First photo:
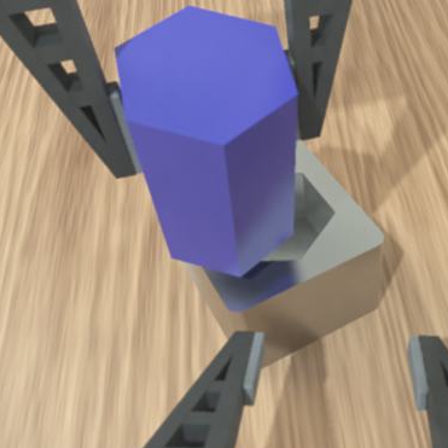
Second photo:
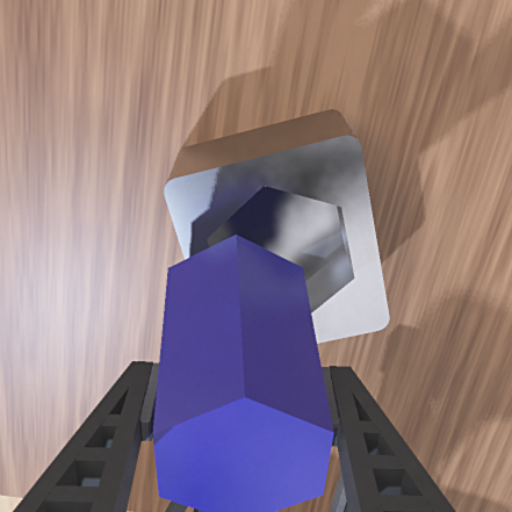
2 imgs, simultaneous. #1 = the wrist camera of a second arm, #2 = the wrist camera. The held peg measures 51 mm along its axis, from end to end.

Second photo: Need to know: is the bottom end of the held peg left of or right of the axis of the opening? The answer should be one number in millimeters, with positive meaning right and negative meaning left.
-12.0

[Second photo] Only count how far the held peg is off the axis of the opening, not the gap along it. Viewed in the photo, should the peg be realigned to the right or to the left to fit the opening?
Right

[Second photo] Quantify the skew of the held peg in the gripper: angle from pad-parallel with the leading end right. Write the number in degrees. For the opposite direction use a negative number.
-3

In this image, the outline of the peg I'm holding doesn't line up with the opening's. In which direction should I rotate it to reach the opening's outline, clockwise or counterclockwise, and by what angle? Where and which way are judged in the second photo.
Counterclockwise, 15°.

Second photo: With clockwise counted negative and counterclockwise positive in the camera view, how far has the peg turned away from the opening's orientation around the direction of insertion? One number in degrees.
-15°

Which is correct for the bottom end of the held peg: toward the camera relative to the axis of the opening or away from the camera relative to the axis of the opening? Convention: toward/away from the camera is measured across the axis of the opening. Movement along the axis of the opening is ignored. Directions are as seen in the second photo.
Away

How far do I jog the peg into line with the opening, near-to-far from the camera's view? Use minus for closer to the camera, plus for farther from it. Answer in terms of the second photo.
-6.1 mm

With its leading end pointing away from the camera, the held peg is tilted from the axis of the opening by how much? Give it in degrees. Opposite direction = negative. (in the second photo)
-11

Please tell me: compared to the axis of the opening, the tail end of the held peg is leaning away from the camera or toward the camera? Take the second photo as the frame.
Away
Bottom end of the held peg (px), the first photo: [226, 217]
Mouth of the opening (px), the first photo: [267, 214]
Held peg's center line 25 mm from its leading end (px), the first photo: [217, 157]
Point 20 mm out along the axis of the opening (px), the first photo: [259, 161]
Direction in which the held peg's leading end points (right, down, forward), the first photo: [-0.07, 0.44, 0.89]
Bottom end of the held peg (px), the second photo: [235, 298]
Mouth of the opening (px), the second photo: [281, 258]
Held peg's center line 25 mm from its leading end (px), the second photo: [238, 369]
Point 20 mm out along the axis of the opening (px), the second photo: [285, 293]
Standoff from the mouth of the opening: 9.6 mm
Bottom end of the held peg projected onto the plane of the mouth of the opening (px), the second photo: [235, 281]
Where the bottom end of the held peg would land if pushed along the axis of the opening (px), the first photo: [232, 240]
